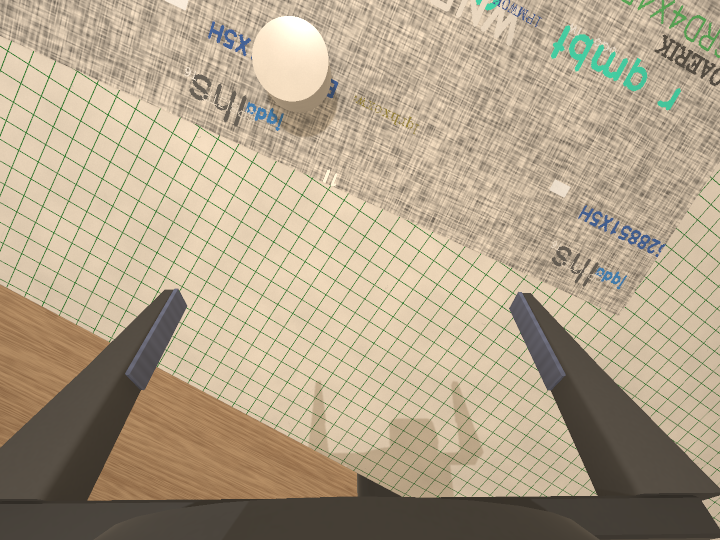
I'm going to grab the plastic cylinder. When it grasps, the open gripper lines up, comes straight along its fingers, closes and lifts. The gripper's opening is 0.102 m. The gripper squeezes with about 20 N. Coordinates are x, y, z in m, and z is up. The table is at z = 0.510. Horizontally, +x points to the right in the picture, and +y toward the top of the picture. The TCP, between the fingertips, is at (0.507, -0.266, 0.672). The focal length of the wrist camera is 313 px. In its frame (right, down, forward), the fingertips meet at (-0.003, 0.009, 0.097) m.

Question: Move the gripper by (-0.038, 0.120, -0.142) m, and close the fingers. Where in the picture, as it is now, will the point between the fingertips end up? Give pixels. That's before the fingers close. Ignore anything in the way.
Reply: (293, 60)

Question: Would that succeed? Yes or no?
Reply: Yes
